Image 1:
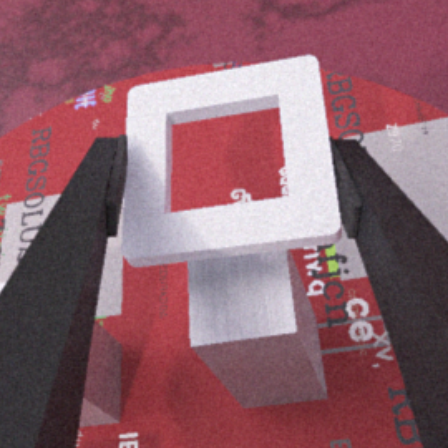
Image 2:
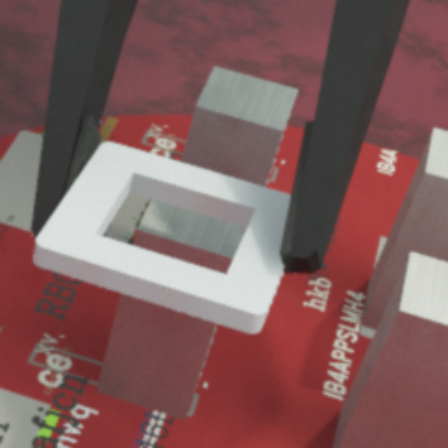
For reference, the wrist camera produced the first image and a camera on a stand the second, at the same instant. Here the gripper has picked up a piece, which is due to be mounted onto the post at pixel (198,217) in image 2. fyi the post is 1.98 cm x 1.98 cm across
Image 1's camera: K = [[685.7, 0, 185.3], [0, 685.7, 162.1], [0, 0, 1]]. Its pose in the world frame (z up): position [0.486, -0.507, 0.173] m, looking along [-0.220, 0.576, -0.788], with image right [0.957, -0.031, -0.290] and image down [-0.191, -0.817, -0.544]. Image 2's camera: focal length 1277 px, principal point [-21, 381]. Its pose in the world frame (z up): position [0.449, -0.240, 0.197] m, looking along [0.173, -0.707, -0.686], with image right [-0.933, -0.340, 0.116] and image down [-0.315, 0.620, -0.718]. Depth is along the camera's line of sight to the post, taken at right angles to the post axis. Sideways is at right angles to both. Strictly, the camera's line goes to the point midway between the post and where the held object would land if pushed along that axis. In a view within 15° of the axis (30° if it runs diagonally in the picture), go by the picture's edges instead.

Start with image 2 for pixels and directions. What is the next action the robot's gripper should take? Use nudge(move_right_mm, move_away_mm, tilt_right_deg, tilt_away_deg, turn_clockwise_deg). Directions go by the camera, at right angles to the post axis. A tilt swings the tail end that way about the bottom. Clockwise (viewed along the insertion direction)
nudge(3.3, 22.7, 1, -3, -2)

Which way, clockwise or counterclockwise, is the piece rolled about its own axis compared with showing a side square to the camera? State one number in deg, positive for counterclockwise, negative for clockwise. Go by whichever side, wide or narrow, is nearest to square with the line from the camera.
-7.6
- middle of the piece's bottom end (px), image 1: [228, 163]
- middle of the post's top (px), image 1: [238, 289]
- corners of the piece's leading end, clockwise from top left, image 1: [135, 99], [318, 67], [343, 243], [128, 268]
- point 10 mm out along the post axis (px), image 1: [225, 267]
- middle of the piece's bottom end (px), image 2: [172, 241]
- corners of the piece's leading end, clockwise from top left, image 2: [100, 159], [303, 219], [257, 337], [29, 264]
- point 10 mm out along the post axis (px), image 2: [210, 175]
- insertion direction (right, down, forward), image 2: [-0.12, 0.72, 0.69]
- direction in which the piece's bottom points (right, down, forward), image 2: [-0.11, 0.75, 0.65]
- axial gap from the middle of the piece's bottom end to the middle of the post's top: 9.0 mm
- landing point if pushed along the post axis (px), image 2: [161, 280]
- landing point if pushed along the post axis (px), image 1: [238, 186]
